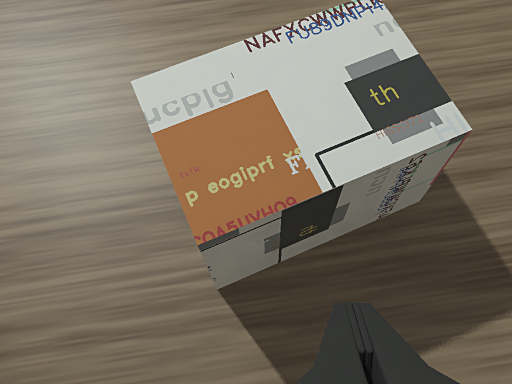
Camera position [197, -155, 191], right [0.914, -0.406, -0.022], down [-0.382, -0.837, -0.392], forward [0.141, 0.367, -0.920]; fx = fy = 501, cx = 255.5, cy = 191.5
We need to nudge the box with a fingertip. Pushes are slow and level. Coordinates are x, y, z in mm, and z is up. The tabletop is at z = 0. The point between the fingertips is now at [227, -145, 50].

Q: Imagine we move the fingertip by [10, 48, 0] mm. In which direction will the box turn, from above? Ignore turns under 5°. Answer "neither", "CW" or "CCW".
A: neither

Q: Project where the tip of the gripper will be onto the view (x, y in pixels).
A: [306, 165]

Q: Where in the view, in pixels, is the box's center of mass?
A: [292, 148]

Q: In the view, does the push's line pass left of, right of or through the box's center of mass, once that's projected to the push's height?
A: Through it

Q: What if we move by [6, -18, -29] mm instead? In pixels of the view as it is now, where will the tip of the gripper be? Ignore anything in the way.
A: [378, 381]

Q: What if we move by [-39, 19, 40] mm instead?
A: [165, 283]
